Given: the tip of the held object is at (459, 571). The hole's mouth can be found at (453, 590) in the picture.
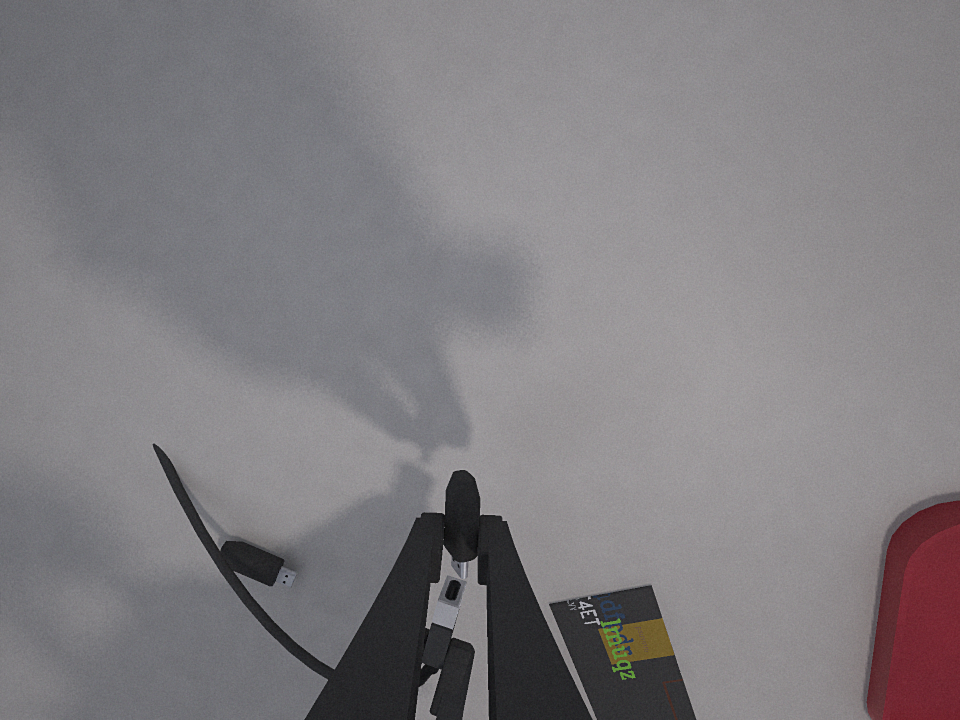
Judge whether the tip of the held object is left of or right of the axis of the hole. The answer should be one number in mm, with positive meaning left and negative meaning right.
-0.3

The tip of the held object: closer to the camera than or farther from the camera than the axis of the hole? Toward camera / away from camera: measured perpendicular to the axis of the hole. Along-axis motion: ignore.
farther

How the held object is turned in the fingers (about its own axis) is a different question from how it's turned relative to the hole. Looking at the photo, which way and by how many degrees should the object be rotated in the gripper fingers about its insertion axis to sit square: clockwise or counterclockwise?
clockwise, 28°

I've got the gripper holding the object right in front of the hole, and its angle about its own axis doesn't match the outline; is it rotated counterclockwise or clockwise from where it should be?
It's rotated 38° counterclockwise from where it should be.

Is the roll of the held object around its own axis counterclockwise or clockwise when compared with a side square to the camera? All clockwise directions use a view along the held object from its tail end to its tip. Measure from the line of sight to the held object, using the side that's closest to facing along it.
counterclockwise

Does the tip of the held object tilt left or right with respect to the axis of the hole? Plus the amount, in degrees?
11° right

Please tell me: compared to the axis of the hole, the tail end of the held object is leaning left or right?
left

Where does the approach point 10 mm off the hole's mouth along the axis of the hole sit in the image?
(460, 562)

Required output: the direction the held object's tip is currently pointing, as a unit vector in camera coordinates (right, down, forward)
[-0.05, 0.96, 0.26]

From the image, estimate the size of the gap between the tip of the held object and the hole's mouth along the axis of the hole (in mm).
4.9

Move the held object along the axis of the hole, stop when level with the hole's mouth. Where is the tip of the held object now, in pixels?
(455, 584)

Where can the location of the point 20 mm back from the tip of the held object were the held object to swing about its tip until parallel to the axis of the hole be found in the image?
(474, 514)
